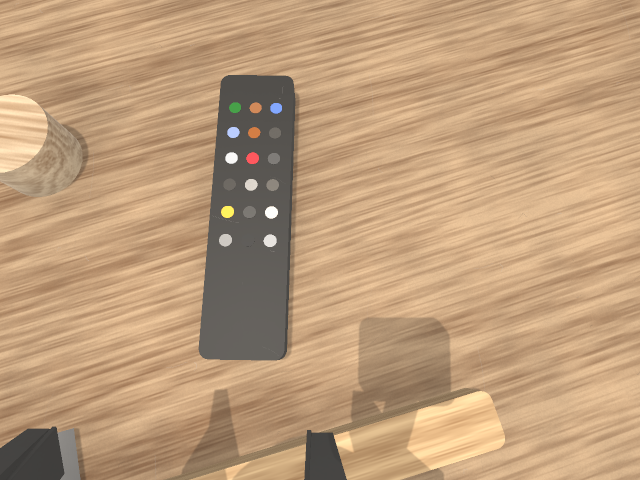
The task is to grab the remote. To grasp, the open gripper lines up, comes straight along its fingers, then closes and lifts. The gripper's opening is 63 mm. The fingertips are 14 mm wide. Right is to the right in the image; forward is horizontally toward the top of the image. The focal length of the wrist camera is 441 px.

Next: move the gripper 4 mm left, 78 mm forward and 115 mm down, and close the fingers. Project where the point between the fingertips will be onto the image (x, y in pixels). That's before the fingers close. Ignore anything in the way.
(249, 253)

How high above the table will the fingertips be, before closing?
9 mm

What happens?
It's held firmly, and lifts cleanly.

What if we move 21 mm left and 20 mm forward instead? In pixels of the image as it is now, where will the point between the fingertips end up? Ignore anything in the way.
(110, 369)
